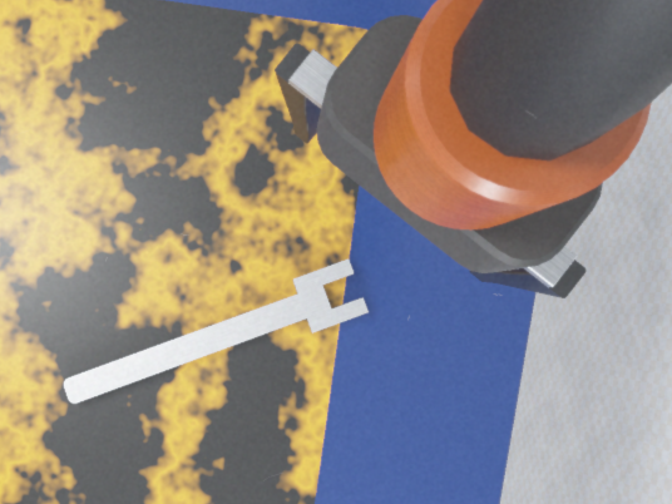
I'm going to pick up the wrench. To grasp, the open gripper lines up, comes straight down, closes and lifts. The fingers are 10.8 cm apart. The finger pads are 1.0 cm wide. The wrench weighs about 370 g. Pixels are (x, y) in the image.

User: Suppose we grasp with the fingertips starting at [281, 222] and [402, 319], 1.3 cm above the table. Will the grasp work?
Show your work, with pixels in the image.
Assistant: Way in: clear.
Between the pads: nothing. They close 0.2 cm short of it.
Answer: No
